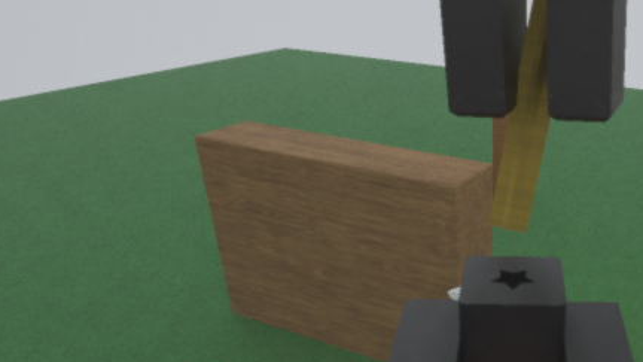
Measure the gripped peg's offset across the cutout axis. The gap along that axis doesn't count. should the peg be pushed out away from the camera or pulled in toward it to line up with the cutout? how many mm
pulled in toward the camera, 13.7 mm
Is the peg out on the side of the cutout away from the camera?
Yes
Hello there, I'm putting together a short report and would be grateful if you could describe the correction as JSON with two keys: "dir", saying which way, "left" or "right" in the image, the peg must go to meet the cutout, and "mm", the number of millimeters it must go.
{"dir": "right", "mm": 1.1}
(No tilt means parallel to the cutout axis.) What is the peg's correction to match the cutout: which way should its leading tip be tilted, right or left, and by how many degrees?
Right, 11 degrees
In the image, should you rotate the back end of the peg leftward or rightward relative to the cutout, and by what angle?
Leftward, 11°
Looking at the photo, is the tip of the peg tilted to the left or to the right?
To the left.
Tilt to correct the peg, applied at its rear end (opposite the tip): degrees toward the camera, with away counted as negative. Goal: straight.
14°
